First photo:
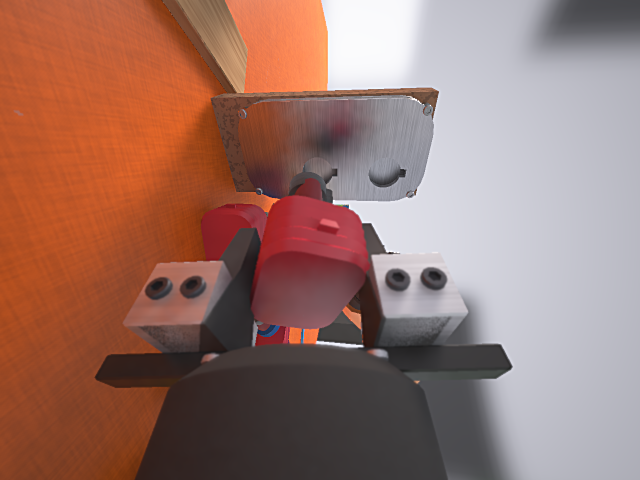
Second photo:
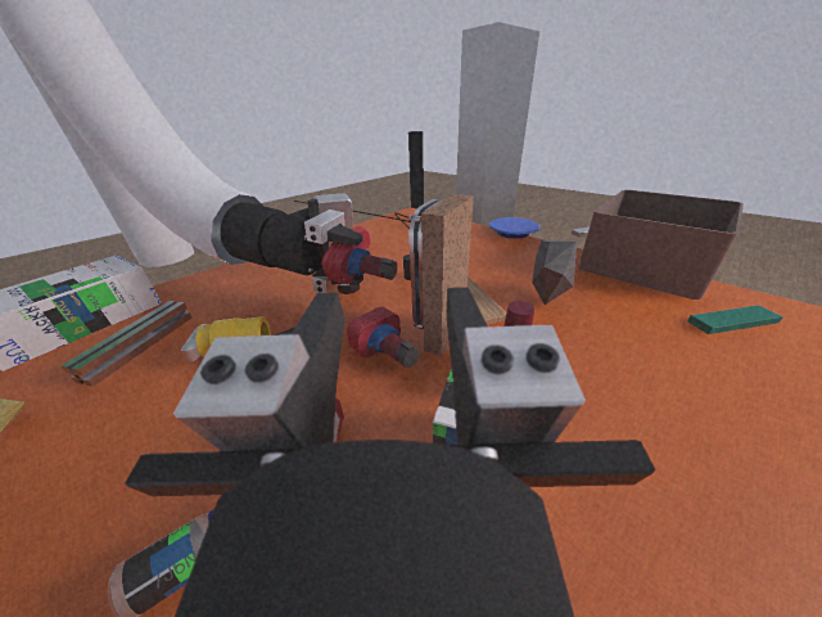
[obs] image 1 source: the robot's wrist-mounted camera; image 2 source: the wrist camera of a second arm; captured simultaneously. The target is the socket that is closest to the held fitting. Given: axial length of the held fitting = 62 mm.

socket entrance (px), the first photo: x=317, y=172
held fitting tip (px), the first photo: x=307, y=187
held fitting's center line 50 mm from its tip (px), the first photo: x=304, y=268
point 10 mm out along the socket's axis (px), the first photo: x=315, y=179
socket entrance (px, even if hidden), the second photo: x=421, y=279
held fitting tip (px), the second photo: x=394, y=270
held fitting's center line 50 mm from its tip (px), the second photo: x=346, y=258
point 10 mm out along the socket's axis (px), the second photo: x=411, y=277
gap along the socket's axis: 31.3 mm
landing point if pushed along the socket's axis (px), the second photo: x=424, y=277
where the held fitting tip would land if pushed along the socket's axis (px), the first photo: x=316, y=163
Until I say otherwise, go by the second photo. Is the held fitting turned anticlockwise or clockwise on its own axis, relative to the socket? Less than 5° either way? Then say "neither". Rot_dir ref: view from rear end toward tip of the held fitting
clockwise
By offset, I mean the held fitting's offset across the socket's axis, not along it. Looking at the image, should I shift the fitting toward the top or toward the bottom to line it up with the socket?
Shift it toward the bottom of the image.
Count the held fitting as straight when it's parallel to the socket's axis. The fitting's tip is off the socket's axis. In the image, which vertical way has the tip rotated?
Down
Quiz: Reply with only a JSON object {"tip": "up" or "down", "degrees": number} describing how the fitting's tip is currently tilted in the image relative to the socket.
{"tip": "down", "degrees": 2}
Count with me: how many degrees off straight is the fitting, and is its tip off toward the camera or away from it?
10 degrees, away from the camera.
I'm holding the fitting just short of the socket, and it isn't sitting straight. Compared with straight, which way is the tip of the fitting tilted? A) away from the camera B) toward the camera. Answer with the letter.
A
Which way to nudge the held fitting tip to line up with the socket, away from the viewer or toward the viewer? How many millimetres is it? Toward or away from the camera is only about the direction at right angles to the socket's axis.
toward, 4.9 mm
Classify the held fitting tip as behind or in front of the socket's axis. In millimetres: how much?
behind, 4.9 mm
